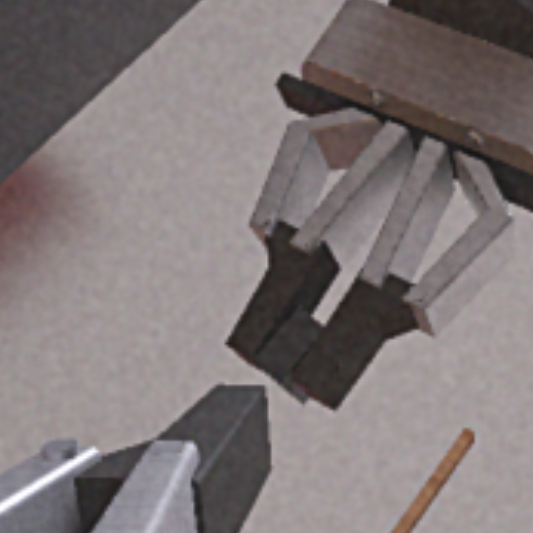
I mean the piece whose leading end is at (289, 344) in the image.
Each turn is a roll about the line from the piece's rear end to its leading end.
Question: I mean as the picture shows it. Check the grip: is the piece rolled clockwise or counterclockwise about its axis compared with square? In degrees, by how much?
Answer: clockwise, 9 degrees
